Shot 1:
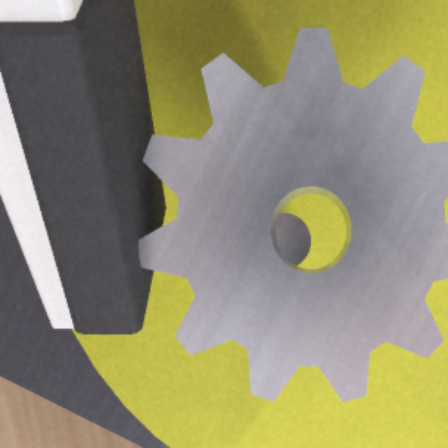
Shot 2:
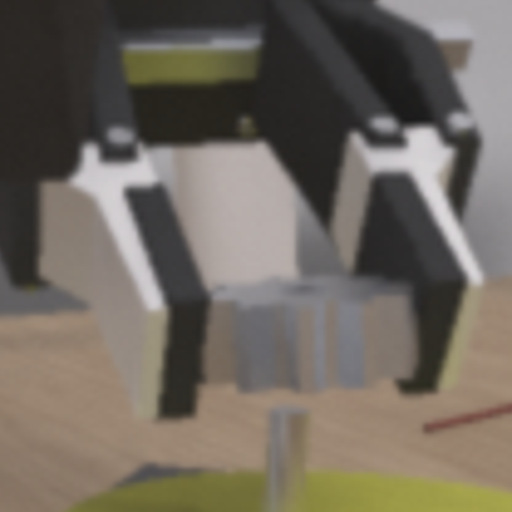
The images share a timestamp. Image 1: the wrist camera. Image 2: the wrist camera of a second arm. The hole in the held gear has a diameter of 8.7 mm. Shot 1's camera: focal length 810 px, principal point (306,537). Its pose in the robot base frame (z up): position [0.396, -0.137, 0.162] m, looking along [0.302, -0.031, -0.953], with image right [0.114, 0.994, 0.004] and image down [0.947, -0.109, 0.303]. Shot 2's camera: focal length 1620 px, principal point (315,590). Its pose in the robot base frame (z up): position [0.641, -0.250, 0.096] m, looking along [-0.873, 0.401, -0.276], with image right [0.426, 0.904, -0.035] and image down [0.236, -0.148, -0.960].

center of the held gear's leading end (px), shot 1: (310,232)
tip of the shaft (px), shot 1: (284,241)
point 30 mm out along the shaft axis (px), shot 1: (305,243)
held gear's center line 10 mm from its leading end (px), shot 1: (310,231)
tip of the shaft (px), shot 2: (289,410)
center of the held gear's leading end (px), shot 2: (305,372)
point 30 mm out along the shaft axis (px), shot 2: (300,230)
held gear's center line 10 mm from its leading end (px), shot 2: (303,313)
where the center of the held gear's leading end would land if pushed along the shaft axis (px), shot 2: (303,409)
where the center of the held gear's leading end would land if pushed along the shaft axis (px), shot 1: (306,232)
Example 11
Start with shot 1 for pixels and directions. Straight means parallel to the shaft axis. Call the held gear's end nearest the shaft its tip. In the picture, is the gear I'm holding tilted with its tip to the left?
No
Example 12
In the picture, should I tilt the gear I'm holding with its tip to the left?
Yes
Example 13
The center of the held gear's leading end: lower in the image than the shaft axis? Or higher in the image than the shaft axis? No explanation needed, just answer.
higher
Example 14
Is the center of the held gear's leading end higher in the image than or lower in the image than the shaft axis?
higher
